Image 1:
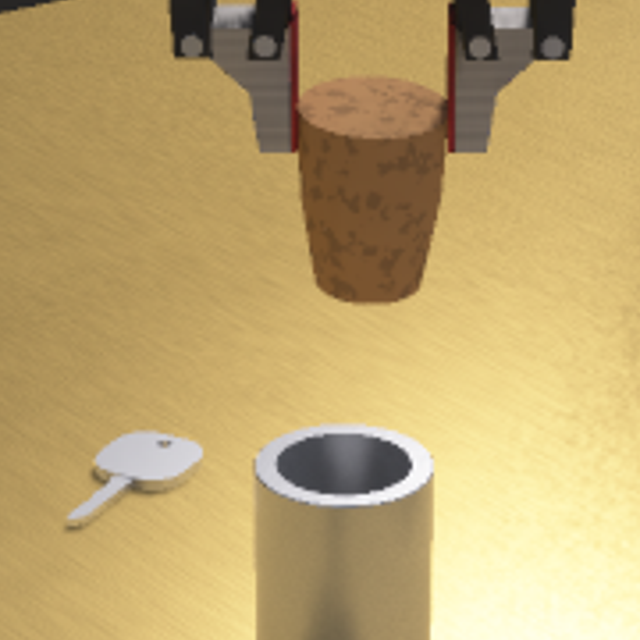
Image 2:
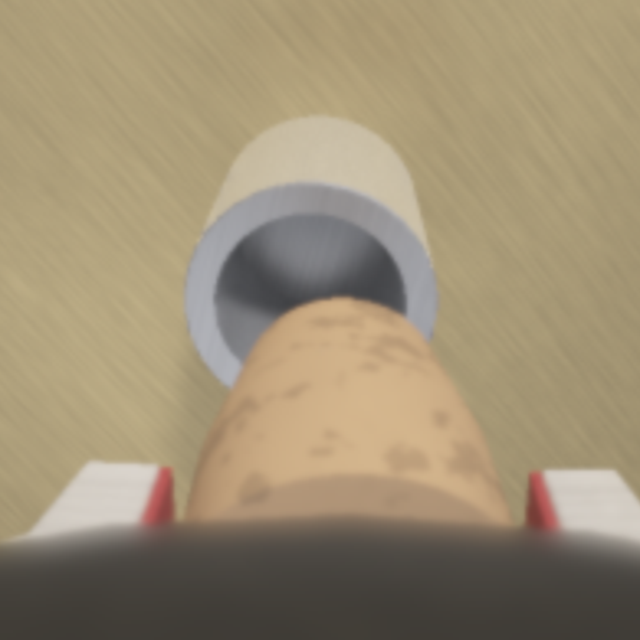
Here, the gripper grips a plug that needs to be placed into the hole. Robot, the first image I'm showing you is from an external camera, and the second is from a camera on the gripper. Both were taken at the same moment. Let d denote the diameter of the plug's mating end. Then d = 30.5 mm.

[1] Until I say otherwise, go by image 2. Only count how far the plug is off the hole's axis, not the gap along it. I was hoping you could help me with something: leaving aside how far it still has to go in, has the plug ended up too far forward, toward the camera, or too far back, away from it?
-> forward

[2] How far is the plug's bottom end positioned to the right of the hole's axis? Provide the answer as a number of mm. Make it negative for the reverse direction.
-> +5

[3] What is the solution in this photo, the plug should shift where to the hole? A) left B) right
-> A

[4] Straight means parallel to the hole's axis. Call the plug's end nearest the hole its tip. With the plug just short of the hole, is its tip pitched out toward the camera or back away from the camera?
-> Out toward the camera

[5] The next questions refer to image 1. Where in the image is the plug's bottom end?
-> [368, 279]

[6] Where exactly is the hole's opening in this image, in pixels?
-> [344, 463]

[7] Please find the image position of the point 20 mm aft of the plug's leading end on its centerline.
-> [370, 197]

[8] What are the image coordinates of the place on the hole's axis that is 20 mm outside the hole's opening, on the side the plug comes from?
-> [344, 383]

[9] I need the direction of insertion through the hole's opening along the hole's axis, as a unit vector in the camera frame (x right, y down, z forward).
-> [-0.03, 0.87, 0.49]

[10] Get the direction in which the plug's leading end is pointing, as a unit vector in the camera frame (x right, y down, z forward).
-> [-0.05, 0.83, 0.55]

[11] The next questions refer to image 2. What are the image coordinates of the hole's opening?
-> [310, 305]

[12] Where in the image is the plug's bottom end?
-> [341, 387]

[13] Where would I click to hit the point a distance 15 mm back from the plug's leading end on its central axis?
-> [344, 457]

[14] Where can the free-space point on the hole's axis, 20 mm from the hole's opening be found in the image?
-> [305, 356]

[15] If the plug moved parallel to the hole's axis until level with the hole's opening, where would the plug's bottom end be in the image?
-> [342, 270]

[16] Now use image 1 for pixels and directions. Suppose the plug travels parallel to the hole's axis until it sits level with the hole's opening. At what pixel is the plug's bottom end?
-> [366, 451]

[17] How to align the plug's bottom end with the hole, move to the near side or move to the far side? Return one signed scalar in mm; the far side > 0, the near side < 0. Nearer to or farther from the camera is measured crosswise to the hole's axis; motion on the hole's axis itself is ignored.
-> -6

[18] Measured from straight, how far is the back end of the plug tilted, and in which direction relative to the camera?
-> 4°, toward the camera
